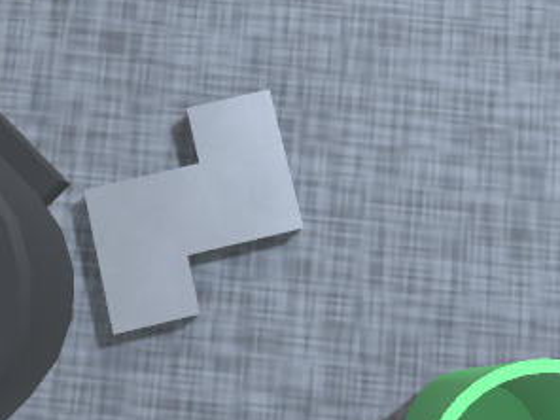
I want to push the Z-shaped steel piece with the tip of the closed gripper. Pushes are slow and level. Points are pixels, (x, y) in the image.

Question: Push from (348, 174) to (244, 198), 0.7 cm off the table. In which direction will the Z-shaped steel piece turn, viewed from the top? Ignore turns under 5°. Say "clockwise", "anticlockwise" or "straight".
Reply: straight
